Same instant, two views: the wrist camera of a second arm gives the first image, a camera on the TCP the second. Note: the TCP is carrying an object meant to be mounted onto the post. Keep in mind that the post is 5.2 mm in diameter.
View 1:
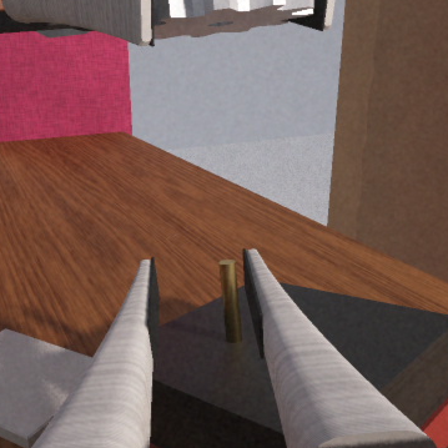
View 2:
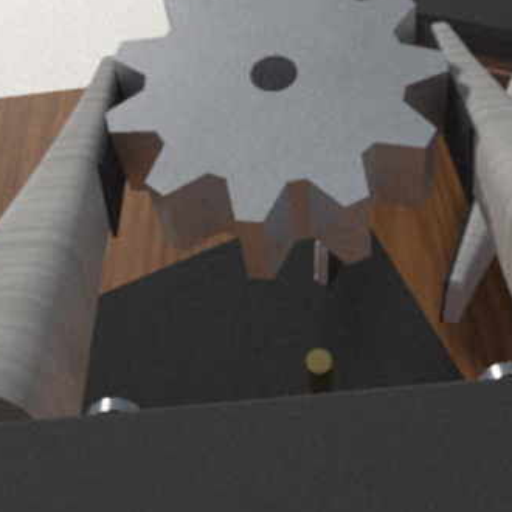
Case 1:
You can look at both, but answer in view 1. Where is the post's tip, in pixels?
(227, 262)
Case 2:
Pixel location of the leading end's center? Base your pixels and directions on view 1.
(220, 24)
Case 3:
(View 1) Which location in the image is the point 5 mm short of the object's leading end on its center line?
(219, 4)
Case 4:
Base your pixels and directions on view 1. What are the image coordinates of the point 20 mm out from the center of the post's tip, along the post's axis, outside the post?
(221, 199)
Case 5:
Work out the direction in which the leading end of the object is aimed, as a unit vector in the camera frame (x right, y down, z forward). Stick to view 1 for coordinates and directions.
[0.11, 0.96, 0.25]
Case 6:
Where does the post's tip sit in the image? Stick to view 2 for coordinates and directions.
(318, 360)
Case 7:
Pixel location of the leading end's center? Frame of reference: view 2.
(282, 135)
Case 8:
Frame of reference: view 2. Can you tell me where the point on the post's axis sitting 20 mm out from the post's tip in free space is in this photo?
(314, 313)
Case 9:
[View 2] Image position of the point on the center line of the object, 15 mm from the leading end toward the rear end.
(273, 73)
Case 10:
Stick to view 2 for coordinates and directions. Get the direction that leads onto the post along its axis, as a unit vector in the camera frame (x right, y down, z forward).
[0.09, 0.70, 0.71]
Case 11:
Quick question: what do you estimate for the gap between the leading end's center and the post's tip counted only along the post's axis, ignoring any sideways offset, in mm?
69 mm
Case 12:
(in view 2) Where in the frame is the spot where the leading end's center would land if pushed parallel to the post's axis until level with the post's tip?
(305, 338)
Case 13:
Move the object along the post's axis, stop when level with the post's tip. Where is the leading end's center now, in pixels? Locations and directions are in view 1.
(241, 264)
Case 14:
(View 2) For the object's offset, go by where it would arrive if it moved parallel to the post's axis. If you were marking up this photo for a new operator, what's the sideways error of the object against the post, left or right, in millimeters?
Left, 2 mm
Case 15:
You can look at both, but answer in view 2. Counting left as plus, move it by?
-2 mm
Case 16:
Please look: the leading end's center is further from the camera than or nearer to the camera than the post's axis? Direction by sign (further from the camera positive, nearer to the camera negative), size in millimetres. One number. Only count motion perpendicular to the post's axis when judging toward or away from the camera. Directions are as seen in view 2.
5
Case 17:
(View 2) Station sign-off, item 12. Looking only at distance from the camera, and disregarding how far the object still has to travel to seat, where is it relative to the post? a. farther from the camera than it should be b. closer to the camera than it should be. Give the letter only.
a
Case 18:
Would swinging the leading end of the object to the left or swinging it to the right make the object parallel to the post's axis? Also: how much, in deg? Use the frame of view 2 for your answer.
left, 1 degree
